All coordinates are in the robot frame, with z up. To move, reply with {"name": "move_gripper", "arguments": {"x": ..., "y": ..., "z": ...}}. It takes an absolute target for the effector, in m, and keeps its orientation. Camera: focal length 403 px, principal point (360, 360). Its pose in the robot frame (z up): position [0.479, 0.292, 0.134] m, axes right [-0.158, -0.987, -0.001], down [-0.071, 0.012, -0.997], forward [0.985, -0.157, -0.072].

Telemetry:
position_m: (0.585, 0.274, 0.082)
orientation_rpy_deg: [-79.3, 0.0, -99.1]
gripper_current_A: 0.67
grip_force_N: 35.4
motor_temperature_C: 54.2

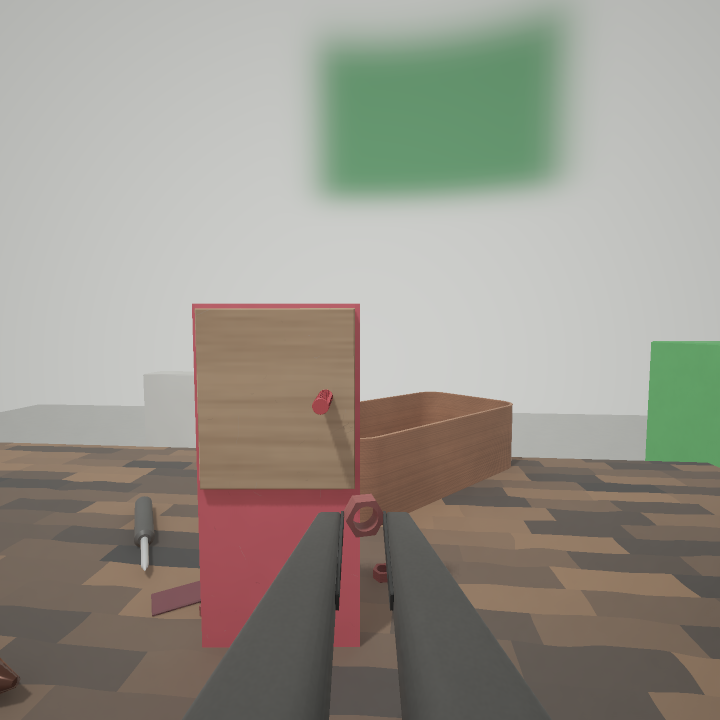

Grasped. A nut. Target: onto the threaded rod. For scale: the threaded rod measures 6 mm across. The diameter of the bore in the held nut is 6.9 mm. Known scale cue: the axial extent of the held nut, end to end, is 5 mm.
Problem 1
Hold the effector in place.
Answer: {"name": "move_gripper", "arguments": {"x": 0.585, "y": 0.274, "z": 0.082}}

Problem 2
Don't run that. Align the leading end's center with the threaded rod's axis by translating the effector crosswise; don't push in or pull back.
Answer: {"name": "move_gripper", "arguments": {"x": 0.587, "y": 0.288, "z": 0.106}}
